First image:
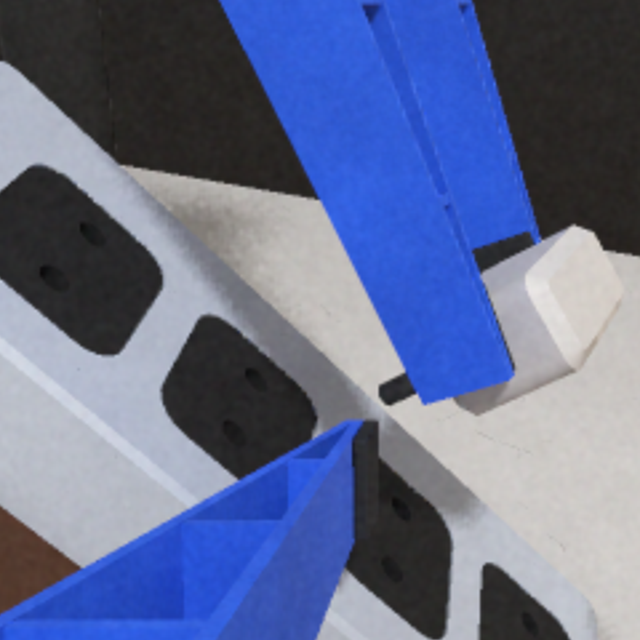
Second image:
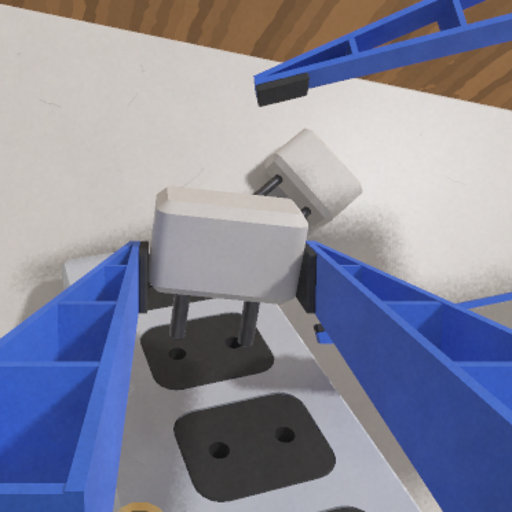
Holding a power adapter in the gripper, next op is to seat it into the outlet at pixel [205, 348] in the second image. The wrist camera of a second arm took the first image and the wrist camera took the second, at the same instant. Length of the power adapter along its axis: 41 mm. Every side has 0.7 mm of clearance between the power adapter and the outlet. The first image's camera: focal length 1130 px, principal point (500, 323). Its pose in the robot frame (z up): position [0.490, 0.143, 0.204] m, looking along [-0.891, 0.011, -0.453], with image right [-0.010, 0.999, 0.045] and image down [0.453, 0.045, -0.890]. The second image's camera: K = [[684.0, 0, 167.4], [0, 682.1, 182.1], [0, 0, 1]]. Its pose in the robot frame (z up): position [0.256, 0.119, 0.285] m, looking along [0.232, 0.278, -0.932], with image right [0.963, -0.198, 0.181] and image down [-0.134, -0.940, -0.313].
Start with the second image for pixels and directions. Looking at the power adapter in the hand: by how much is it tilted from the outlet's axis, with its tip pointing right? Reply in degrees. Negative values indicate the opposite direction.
-6.9
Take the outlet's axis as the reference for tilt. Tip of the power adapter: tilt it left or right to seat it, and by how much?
Right by 6.9°
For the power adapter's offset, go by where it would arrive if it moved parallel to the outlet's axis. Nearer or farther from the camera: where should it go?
farther
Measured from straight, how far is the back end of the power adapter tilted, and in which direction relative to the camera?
10.9°, away from the camera
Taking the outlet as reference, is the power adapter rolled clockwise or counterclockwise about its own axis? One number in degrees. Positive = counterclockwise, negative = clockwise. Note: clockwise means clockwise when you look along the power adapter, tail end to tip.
-15.6
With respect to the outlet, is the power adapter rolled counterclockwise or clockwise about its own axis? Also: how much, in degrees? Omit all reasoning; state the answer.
Clockwise, 15.6°
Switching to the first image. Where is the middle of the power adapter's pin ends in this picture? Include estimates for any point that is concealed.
(403, 376)
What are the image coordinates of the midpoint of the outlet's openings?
(396, 538)
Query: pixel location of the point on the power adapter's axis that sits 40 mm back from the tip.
(583, 289)
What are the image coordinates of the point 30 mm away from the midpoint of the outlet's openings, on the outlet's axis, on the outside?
(511, 453)
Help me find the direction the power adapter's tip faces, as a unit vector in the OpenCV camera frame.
[-0.82, 0.40, 0.41]
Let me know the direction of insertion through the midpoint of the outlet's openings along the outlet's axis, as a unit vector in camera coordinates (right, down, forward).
[-0.75, 0.59, 0.31]
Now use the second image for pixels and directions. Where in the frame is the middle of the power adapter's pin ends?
(211, 340)
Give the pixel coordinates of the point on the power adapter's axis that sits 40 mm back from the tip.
(231, 203)
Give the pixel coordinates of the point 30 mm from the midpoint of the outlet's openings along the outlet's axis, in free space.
(206, 270)
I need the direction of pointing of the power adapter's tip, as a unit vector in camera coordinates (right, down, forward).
[-0.12, 0.95, 0.28]
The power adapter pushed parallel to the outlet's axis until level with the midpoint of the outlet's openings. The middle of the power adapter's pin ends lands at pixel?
(210, 403)
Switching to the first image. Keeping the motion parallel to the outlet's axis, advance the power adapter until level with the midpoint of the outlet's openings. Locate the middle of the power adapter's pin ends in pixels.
(317, 445)
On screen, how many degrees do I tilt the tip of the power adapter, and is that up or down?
11.2°, down
